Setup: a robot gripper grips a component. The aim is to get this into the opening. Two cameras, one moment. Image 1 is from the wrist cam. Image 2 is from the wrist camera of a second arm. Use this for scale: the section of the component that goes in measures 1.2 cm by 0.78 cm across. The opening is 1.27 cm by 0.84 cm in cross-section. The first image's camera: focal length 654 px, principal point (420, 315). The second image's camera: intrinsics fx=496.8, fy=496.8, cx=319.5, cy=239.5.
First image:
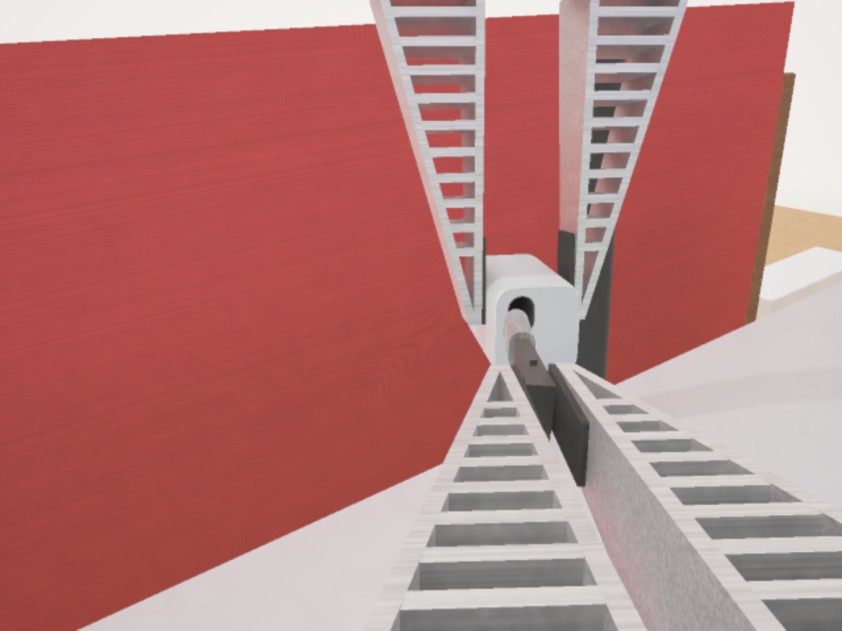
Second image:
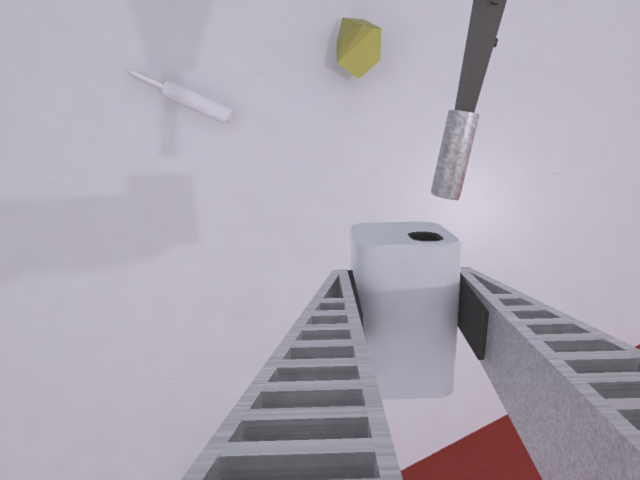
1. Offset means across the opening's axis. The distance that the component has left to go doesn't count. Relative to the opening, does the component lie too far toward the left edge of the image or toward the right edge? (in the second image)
It lies too far toward the right edge.

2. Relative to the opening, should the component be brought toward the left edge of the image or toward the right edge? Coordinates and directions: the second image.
It should be brought toward the left edge.

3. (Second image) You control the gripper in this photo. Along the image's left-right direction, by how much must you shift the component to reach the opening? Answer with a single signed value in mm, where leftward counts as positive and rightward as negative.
+5 mm

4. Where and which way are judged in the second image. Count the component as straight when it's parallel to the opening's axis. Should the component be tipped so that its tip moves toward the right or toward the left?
Its tip should move toward the right.

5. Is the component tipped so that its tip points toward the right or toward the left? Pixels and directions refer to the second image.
Its tip points toward the left.

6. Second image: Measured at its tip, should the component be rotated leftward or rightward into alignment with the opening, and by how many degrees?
Rightward, 10.4°
